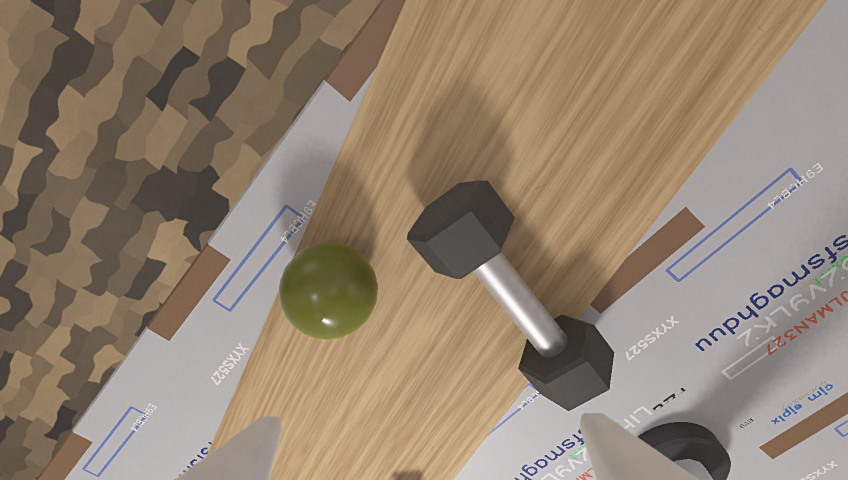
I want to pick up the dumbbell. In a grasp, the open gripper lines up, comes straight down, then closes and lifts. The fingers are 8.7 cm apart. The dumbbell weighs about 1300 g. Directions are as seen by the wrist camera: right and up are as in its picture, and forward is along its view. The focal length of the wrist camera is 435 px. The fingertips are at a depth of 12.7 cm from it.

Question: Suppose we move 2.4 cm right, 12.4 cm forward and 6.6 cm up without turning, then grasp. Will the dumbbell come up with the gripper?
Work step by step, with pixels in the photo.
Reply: Open fingertips: (393, 218) and (544, 215)
Their height above the table: 6.2 cm
Way in: clear.
Between the pads: nothing. They close 0.5 cm short of it.
Answer: No

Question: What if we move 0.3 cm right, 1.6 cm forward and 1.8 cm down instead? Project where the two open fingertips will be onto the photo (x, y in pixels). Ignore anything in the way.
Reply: (306, 459) and (571, 456)

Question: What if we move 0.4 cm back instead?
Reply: (276, 430) and (586, 427)
